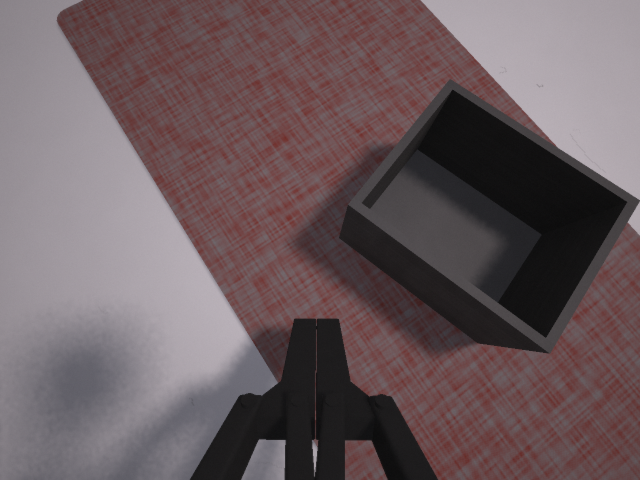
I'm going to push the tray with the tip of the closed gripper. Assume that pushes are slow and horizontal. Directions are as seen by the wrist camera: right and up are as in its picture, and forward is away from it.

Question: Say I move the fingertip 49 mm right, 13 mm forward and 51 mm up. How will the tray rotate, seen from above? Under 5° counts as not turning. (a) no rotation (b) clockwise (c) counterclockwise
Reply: b
